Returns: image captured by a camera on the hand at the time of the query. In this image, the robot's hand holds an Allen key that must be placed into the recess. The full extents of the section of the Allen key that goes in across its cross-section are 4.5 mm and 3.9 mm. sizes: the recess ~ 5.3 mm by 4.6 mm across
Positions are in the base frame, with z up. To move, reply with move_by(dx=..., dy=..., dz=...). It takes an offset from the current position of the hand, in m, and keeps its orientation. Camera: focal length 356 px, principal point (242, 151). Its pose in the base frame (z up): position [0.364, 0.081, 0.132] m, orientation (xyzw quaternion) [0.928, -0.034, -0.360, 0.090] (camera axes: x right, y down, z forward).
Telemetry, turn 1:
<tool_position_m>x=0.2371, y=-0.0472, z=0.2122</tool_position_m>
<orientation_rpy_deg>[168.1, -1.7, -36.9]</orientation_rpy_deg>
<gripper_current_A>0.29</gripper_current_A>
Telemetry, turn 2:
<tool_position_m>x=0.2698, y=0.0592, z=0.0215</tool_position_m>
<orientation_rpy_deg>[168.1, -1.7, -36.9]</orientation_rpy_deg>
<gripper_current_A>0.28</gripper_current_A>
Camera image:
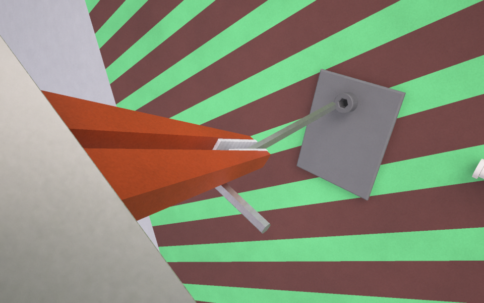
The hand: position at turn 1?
x=0.2371, y=-0.0472, z=0.2122

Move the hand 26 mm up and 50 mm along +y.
move_by(dx=0.0000, dy=0.0500, dz=0.0260)
